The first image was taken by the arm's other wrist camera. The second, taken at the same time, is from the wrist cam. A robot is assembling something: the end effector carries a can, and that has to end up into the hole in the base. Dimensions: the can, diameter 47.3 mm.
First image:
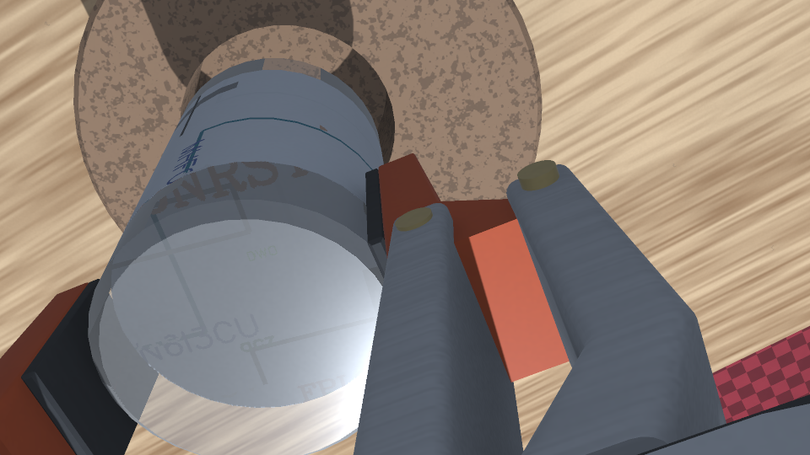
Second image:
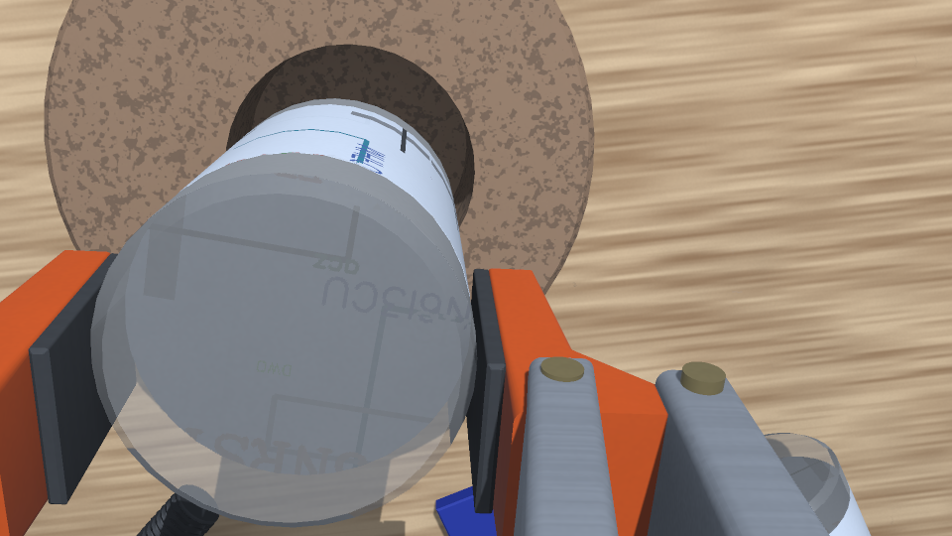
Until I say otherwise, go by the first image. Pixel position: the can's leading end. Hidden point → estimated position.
x=280, y=155

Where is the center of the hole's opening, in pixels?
x=289, y=132

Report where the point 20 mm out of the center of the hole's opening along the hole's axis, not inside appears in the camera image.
x=285, y=160

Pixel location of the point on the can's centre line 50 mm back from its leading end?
x=265, y=259

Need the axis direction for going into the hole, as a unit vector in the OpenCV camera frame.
[-0.09, -0.46, 0.88]

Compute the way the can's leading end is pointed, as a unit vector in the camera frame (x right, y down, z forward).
[-0.09, -0.46, 0.89]

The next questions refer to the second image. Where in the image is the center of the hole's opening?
x=351, y=171

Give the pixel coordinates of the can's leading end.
x=338, y=214

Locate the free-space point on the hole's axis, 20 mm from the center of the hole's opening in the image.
x=345, y=190

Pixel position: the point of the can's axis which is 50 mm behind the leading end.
x=310, y=294

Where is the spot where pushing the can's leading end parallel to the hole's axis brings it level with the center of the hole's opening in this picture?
x=347, y=188

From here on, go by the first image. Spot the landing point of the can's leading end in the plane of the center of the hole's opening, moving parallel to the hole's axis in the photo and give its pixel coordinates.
x=285, y=118

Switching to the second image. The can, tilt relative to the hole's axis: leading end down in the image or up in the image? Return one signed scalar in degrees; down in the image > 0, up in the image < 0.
0

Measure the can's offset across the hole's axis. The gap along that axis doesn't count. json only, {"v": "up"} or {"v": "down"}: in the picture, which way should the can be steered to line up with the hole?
{"v": "up"}

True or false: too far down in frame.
True

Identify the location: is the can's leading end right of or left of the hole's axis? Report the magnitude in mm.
left, 1.1 mm

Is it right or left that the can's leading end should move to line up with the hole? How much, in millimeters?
right, 1.1 mm
